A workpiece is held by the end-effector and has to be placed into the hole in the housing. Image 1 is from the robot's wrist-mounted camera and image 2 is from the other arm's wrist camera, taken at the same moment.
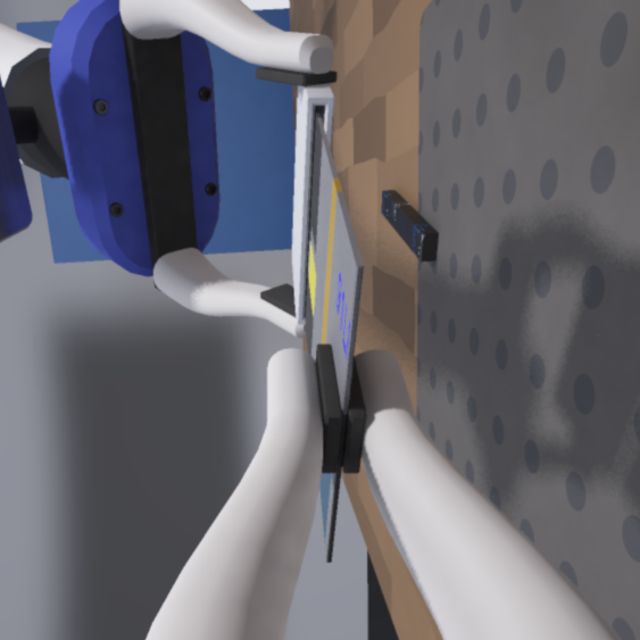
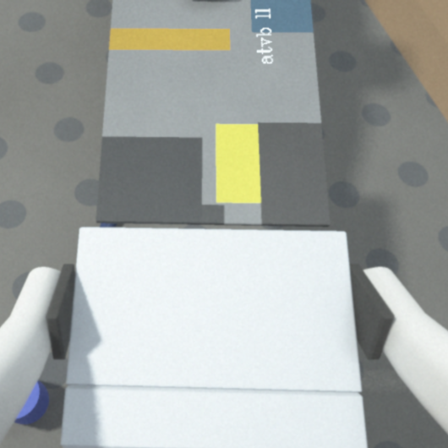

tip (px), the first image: [311, 227]
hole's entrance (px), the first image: [313, 223]
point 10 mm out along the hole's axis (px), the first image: [316, 237]
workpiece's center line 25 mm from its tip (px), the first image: [317, 267]
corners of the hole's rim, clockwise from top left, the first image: [314, 105], [325, 105], [312, 318], [304, 318]
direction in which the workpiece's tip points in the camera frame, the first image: [0.00, -0.60, 0.80]
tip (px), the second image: [211, 224]
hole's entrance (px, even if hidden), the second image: [210, 235]
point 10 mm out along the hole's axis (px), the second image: [210, 196]
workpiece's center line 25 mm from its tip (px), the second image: [211, 133]
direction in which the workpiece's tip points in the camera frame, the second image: [-0.03, 0.96, -0.29]
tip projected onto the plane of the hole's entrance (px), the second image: [211, 234]
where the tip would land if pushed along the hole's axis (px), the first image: [311, 224]
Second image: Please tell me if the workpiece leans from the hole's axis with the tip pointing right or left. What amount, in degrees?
0 degrees
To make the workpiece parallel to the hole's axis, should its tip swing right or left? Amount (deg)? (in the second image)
0 degrees
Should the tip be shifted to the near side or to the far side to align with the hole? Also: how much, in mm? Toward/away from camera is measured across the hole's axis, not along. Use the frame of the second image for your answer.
1 mm to the far side
